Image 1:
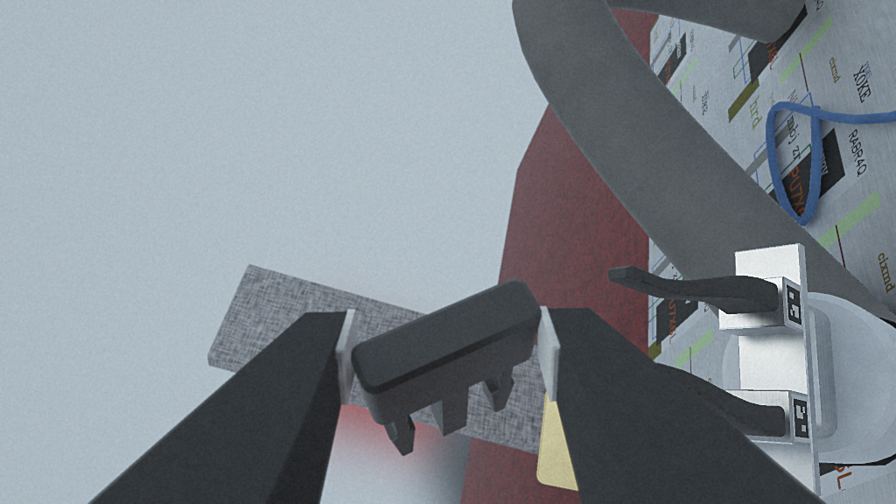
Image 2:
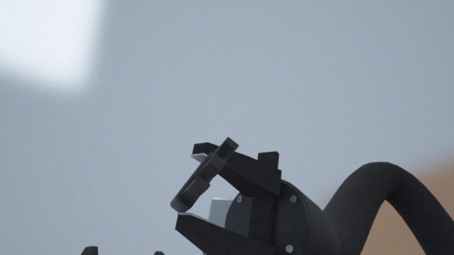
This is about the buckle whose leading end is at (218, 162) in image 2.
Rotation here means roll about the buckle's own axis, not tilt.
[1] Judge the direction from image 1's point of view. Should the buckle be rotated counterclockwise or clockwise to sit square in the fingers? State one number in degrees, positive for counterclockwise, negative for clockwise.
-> -24
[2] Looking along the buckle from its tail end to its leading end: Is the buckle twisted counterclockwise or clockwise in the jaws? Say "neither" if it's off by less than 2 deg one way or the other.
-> counterclockwise
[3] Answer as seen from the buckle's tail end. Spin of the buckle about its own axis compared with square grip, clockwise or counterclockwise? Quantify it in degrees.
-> 24 deg counterclockwise
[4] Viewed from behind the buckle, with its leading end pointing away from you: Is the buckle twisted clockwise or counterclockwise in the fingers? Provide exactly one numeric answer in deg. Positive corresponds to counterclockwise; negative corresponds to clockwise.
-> 24
